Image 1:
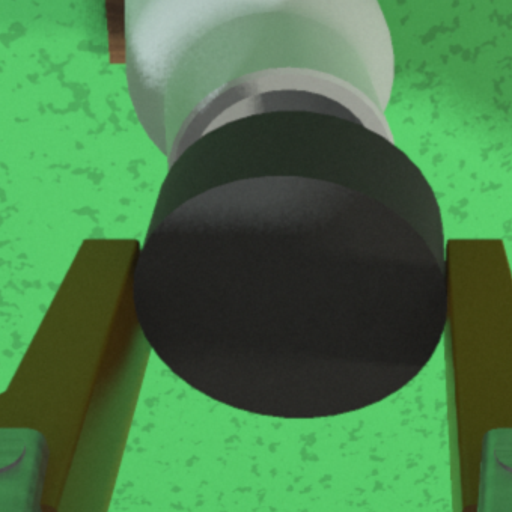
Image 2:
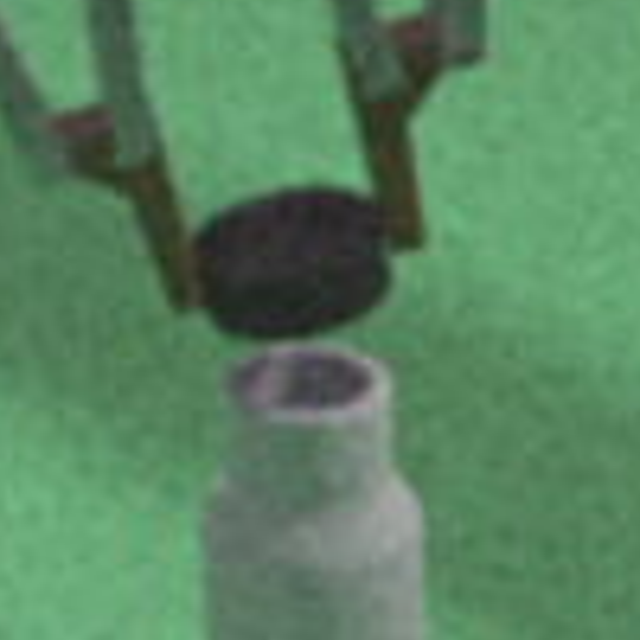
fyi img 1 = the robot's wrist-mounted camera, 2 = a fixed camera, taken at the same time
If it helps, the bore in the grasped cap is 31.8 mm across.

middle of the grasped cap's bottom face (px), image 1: [299, 236]
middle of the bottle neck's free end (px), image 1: [285, 174]
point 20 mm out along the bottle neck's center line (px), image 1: [304, 263]
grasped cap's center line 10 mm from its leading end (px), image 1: [293, 288]
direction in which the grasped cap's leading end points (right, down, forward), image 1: [0.00, -0.63, 0.77]
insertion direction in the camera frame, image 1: [-0.20, -0.62, 0.76]
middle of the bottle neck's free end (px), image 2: [304, 380]
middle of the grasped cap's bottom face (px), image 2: [299, 295]
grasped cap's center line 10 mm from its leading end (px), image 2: [287, 247]
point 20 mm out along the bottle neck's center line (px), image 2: [301, 281]
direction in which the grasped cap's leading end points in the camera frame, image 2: [0.27, 0.92, 0.29]
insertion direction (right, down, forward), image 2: [0.07, 0.96, 0.28]
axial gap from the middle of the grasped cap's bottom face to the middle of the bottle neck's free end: 0.016 m
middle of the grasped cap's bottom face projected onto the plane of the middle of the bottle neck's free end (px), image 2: [302, 377]
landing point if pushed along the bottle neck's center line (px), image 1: [283, 165]

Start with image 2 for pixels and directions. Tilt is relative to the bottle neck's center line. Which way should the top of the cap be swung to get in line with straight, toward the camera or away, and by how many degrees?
Away from the camera, 2.2°

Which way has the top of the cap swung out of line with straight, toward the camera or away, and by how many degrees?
Toward the camera, 2.2°

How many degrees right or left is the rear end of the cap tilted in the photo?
11.1° left.

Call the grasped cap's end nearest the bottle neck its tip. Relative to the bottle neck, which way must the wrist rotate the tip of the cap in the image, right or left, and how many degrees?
Left, 11.1 degrees

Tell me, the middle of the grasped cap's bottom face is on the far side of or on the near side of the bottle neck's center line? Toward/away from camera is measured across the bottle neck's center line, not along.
far side

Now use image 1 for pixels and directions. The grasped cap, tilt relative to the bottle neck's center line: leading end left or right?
right

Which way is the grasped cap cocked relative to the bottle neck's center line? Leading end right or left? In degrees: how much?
11.2° right
